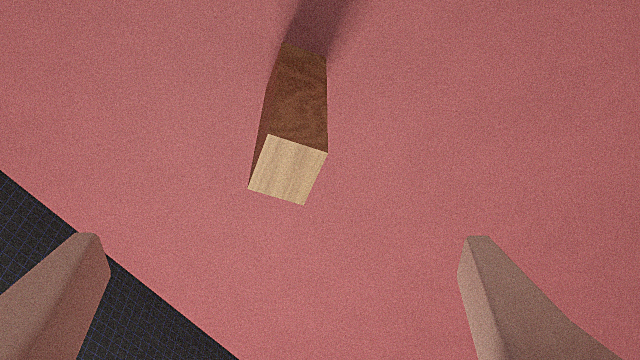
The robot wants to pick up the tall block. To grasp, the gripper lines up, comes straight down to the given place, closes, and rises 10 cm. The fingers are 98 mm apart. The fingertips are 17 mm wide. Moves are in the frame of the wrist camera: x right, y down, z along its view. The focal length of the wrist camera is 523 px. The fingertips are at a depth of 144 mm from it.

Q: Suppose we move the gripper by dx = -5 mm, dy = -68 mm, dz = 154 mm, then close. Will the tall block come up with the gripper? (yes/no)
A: no
